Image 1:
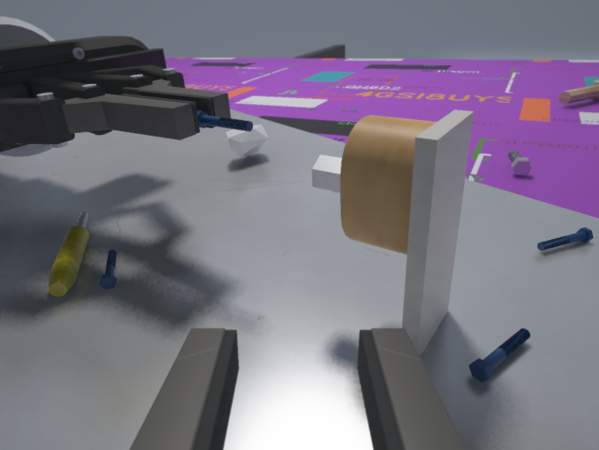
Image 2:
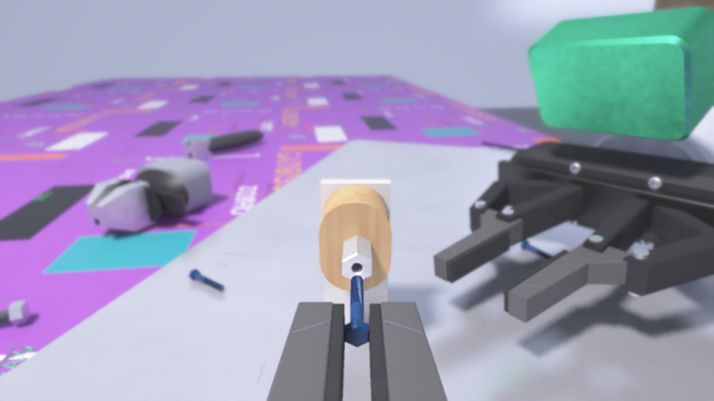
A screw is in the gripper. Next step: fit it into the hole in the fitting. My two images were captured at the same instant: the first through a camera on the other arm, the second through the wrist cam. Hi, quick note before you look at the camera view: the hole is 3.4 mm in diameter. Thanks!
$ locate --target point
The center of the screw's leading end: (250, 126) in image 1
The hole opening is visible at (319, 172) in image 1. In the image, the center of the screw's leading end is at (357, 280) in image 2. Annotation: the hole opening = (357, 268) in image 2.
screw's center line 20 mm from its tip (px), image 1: (200, 119)
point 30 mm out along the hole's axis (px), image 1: (236, 156)
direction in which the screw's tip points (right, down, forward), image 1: [0.82, 0.23, -0.52]
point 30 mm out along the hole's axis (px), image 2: (356, 333)
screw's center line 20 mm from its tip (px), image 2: (357, 334)
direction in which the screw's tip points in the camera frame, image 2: [0.00, -0.35, 0.94]
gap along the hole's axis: 23 mm
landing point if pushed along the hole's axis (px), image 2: (357, 238)
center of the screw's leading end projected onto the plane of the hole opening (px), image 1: (318, 136)

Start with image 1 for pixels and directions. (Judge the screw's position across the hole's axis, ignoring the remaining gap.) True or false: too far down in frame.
False

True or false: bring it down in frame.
True

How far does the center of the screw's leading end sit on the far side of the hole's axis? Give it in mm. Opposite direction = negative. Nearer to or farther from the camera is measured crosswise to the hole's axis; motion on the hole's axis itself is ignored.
-4

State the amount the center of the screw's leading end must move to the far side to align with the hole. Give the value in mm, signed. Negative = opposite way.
4
